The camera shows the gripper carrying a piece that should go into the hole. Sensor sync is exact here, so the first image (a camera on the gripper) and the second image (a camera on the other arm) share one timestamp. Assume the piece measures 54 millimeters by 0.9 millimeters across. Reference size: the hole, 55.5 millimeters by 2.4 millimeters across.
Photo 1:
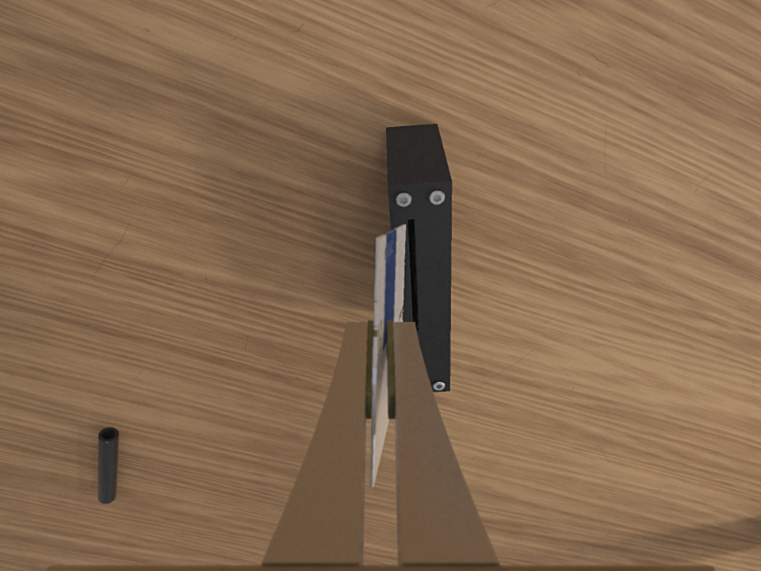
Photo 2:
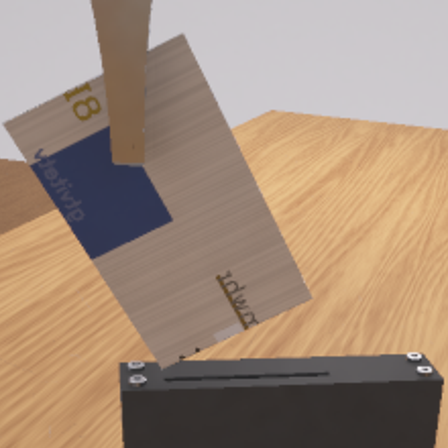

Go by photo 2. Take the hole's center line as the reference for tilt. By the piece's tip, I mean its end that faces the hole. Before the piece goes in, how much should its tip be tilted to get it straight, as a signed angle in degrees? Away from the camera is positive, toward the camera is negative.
-9°

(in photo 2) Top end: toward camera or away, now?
toward

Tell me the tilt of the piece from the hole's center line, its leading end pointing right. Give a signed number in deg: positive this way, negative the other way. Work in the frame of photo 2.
27

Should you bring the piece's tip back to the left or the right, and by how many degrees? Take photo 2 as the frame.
The left, 27°

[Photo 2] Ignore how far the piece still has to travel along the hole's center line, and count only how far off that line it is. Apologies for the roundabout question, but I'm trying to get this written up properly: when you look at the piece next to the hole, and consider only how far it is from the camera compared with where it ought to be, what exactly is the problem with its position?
It's too close to the camera

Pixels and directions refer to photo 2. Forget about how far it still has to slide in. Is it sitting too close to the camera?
Yes

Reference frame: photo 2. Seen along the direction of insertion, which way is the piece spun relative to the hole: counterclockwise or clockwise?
It's spun clockwise.

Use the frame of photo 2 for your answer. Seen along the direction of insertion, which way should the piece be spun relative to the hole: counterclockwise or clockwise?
It should be spun counterclockwise.
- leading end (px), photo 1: [402, 297]
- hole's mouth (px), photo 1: [413, 279]
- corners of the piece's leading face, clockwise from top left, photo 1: [403, 228], [405, 228], [401, 363], [398, 363]
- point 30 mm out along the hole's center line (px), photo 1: [417, 329]
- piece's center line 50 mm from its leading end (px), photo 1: [390, 328]
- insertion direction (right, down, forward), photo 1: [0.00, -0.59, 0.80]
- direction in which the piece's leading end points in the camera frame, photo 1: [0.11, -0.15, 0.98]
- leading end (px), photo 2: [237, 333]
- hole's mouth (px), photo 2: [249, 376]
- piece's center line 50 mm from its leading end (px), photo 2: [159, 197]
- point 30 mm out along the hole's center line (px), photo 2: [251, 291]
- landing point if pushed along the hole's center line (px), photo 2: [236, 383]
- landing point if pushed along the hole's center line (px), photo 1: [400, 270]

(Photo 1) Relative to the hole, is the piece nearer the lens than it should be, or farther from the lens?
Nearer

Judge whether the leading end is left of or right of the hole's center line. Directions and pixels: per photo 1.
left

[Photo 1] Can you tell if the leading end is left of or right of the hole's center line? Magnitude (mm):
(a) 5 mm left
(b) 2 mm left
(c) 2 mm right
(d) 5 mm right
a
